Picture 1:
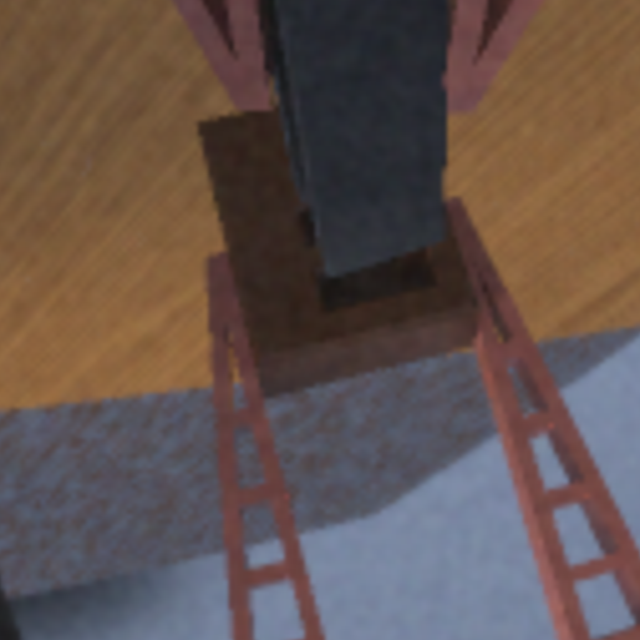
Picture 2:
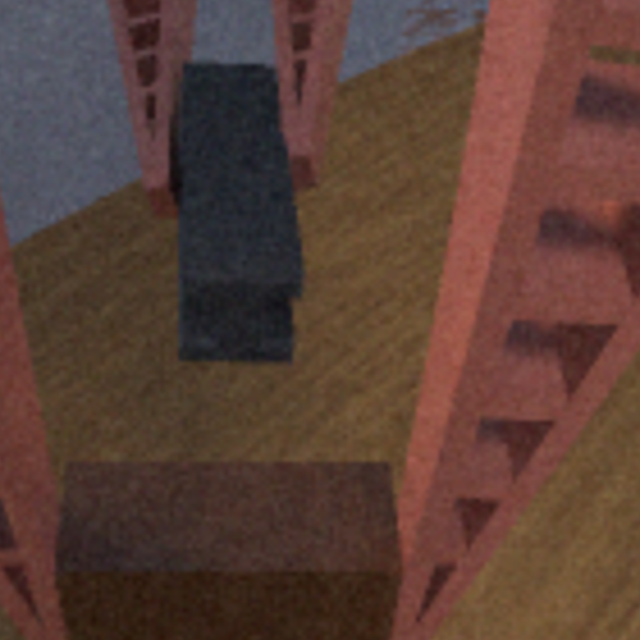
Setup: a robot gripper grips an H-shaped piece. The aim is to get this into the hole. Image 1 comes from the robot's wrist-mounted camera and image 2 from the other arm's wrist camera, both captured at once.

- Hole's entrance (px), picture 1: (366, 245)
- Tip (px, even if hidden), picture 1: (367, 212)
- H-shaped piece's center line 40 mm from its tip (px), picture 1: (350, 34)
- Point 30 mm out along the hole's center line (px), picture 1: (365, 149)
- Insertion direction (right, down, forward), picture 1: [0.02, 0.47, 0.88]
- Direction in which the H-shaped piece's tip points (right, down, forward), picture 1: [0.05, 0.48, 0.87]
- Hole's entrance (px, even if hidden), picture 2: (259, 539)
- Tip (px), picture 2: (240, 323)
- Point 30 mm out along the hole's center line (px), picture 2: (255, 365)
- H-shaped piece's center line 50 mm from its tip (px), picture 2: (227, 132)
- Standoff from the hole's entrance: 29 mm
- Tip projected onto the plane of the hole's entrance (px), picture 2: (242, 491)
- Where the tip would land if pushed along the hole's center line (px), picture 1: (368, 297)
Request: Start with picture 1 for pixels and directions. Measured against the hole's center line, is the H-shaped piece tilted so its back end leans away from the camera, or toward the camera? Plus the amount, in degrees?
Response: Away, 1°
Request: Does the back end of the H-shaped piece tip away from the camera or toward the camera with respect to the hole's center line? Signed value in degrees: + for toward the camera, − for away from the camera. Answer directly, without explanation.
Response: -1
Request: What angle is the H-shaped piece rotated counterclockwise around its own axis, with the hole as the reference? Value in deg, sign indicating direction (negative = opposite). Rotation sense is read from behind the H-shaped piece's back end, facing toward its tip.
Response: 4
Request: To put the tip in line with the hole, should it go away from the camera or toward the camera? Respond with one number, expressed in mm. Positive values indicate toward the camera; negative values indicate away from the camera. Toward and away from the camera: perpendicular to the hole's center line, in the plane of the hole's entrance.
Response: -9
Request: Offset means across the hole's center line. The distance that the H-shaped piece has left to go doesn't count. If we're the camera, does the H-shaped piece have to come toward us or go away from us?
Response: away from us
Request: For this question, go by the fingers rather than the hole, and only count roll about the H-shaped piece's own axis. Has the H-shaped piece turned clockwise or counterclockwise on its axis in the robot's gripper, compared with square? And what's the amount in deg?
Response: Counterclockwise, 19°
